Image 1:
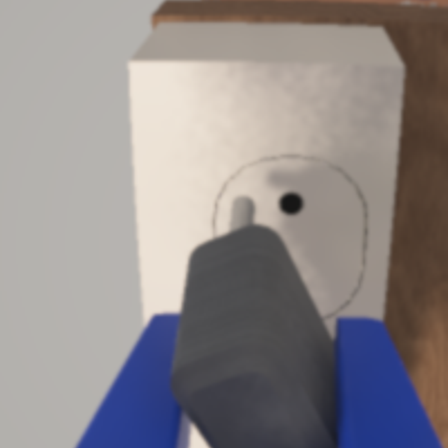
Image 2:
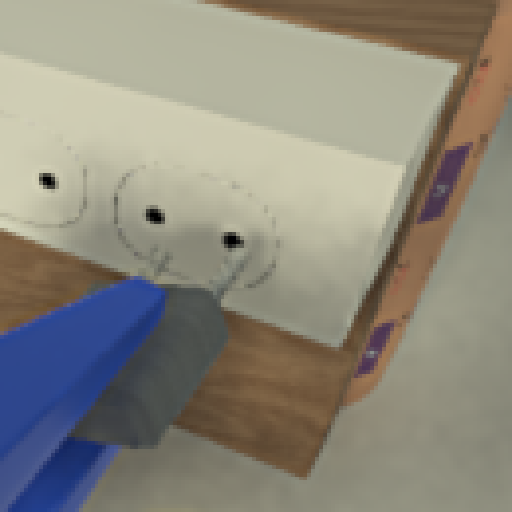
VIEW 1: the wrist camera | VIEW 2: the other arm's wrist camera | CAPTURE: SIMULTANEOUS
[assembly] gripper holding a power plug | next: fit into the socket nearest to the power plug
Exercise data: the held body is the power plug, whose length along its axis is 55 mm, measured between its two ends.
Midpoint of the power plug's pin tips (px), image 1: x=264, y=244
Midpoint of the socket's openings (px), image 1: x=289, y=245
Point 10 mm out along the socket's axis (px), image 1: x=290, y=268
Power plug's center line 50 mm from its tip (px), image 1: x=263, y=423
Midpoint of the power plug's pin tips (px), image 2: x=201, y=252
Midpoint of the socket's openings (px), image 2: x=193, y=228
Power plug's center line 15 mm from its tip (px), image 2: x=170, y=295
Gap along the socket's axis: 12.1 mm
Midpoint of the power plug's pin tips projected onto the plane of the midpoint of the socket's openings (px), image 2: x=222, y=219
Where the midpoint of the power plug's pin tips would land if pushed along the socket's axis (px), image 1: x=265, y=217

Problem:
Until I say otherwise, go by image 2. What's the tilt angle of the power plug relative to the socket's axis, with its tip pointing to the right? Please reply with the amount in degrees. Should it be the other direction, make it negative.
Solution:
3

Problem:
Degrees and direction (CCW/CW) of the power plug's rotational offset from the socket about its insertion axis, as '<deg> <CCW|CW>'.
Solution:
25 CCW

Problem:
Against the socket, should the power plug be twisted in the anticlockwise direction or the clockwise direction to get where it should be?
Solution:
clockwise

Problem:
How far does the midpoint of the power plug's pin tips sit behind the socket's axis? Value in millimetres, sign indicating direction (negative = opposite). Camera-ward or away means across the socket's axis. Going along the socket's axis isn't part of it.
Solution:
-6.7

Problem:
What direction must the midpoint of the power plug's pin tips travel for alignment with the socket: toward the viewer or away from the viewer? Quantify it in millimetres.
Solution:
Away, 6.7 mm

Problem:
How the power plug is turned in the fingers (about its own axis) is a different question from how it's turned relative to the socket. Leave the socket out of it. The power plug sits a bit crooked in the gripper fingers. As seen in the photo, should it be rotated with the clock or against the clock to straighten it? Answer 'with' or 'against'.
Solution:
with

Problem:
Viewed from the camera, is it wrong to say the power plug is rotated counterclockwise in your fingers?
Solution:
No

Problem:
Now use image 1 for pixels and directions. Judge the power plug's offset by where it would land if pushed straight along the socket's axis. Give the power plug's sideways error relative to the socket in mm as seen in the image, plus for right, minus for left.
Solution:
-5.2 mm

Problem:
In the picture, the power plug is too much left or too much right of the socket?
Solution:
Too much left
